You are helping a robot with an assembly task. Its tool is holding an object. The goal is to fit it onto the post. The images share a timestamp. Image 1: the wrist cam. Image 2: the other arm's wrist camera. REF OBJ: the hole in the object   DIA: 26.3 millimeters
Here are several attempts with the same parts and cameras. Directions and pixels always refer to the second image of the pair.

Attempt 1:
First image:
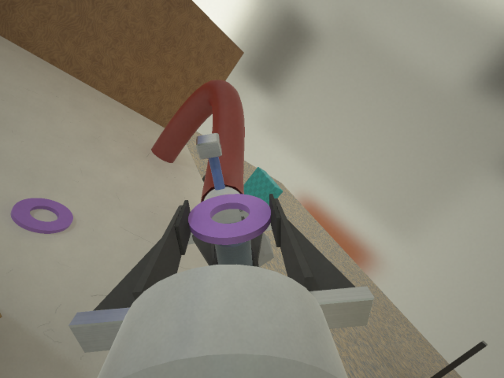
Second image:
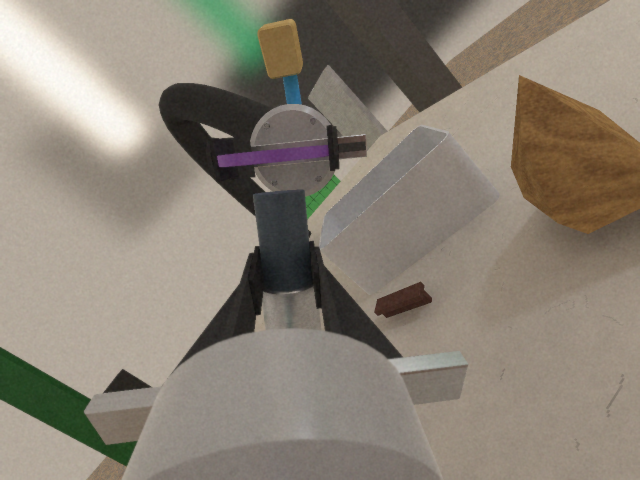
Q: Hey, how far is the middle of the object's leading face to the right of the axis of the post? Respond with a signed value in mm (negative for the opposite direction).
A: 0

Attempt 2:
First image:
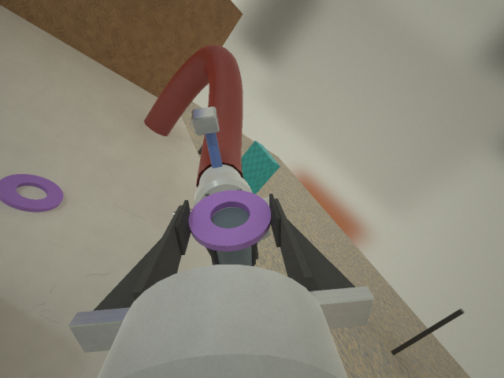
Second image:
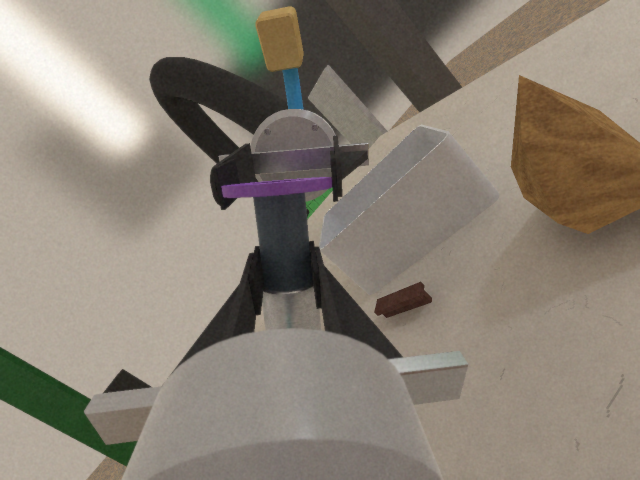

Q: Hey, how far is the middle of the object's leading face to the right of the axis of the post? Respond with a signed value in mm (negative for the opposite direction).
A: 0

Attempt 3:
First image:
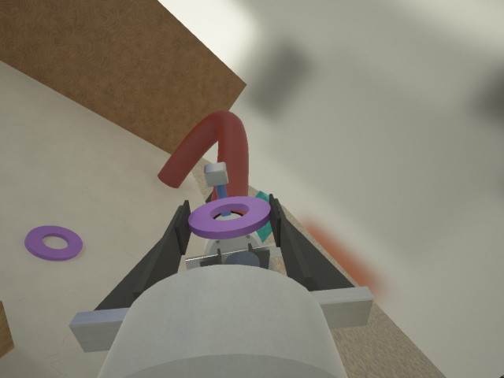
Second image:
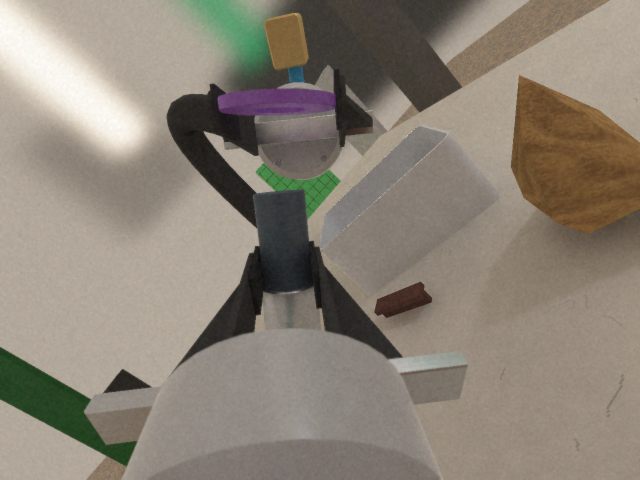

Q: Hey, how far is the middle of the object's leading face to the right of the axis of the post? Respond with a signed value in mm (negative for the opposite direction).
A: 4

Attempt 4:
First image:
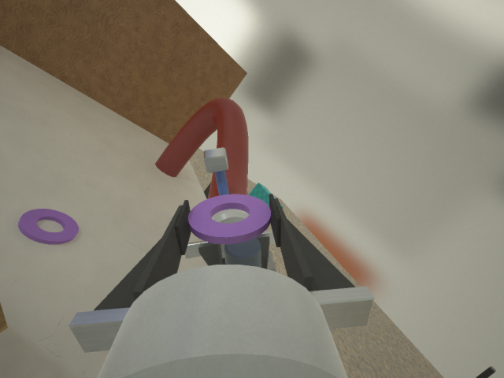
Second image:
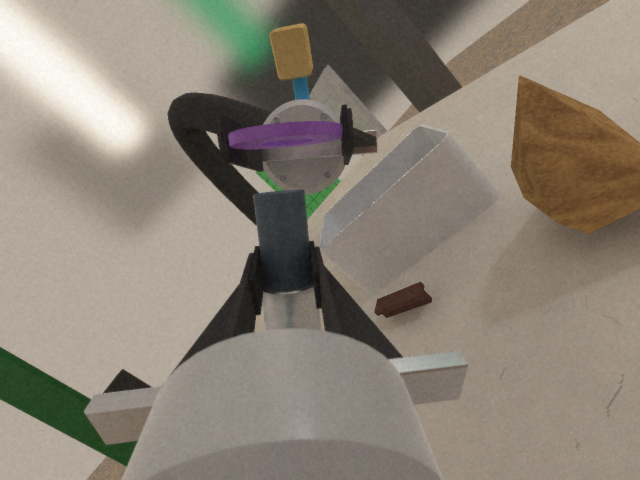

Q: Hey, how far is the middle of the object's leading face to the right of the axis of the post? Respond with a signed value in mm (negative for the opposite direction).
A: 7

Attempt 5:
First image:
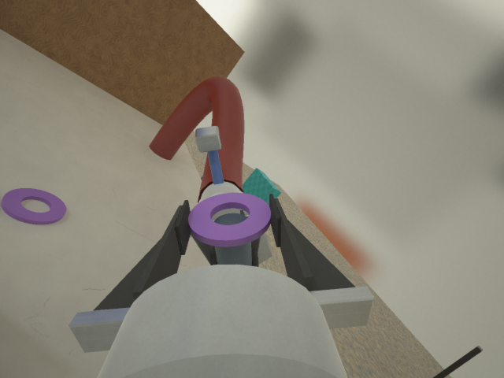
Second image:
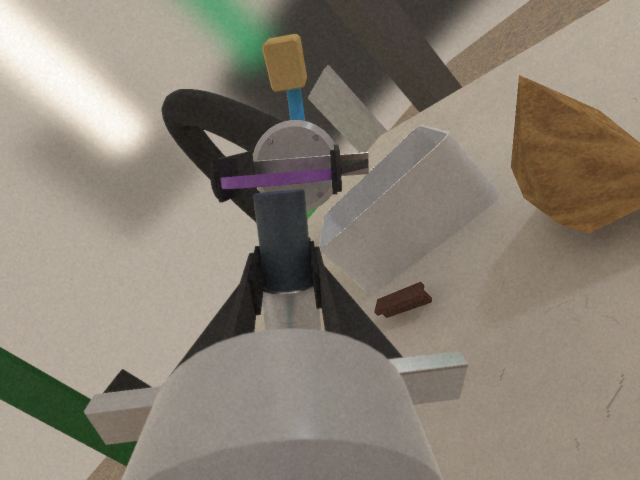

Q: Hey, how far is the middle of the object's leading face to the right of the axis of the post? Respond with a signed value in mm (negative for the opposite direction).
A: 0
